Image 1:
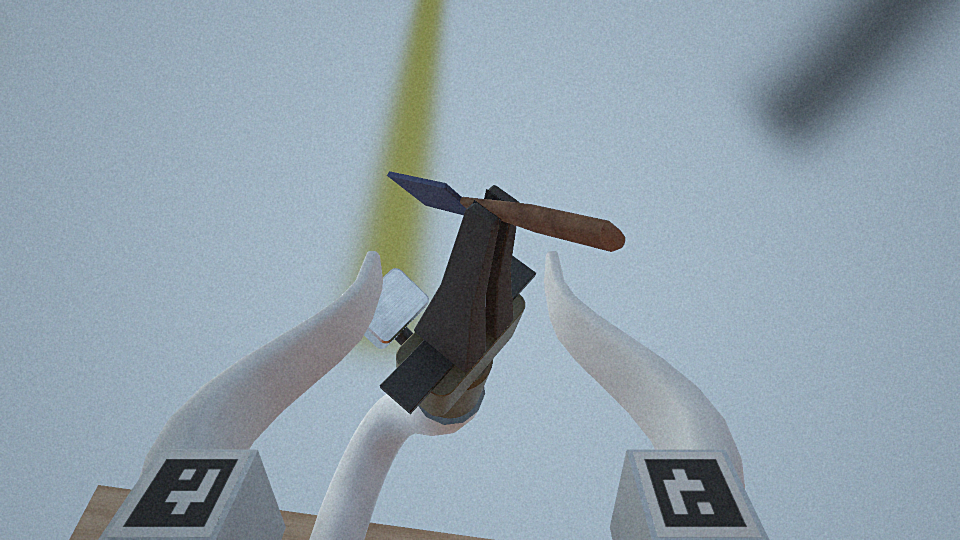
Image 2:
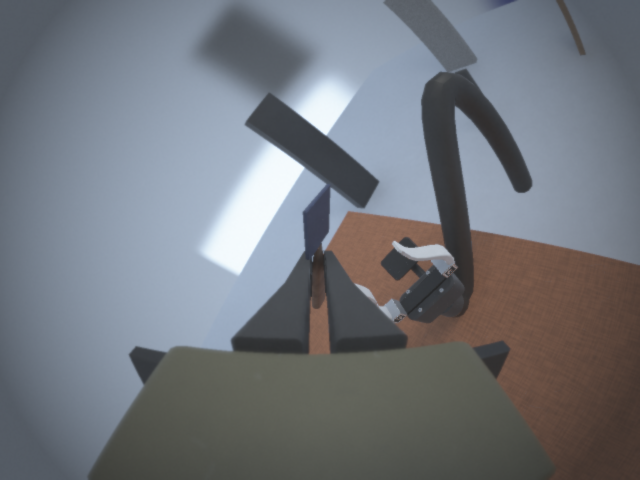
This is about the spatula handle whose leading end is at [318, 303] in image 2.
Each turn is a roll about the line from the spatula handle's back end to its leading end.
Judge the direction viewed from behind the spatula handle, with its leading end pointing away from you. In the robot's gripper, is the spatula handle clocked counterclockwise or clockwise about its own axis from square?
Clockwise
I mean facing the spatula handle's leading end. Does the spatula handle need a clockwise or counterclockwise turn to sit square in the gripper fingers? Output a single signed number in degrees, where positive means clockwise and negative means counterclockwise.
27
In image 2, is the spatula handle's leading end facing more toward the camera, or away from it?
Away
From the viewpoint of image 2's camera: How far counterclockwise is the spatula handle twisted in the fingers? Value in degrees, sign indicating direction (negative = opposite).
-27
